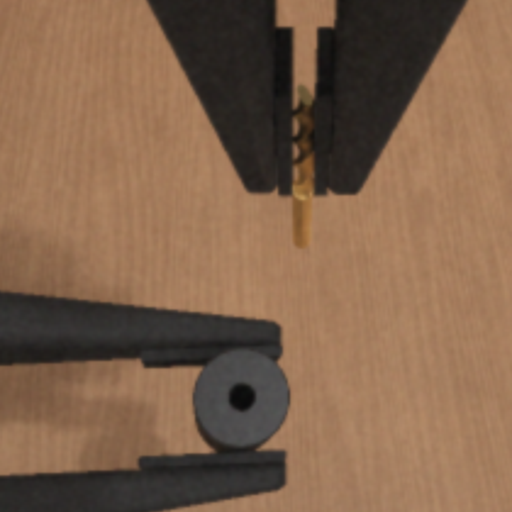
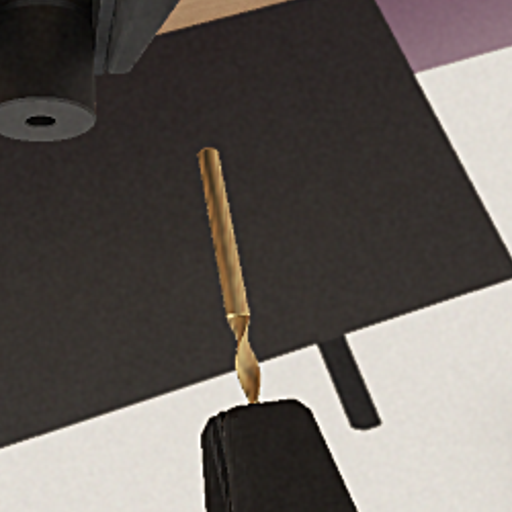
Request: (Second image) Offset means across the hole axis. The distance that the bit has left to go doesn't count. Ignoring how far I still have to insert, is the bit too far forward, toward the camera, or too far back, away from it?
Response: It's too far back.
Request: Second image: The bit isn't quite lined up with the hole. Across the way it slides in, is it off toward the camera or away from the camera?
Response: away
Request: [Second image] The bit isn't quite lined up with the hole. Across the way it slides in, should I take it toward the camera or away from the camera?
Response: toward
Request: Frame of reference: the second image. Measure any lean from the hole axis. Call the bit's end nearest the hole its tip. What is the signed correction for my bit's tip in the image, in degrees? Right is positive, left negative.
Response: 3°
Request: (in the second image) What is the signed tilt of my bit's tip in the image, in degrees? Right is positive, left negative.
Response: -3°
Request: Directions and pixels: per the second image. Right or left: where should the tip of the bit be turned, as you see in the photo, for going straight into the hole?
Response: right
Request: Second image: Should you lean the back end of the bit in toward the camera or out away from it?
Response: away
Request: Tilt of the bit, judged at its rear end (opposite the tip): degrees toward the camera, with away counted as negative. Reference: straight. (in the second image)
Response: 5°
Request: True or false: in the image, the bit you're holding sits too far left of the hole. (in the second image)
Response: False
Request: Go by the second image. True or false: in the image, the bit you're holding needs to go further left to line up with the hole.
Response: True
